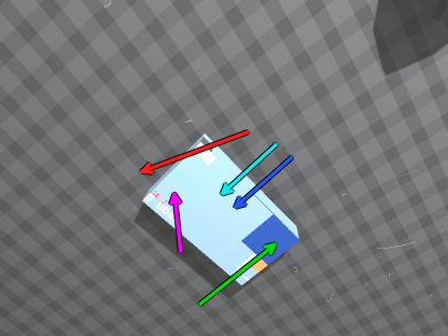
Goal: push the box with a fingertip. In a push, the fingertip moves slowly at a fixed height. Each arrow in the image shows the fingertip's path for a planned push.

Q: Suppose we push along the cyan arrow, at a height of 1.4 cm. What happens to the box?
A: It slides, and turns counterclockwise by about 20° (seen from above).
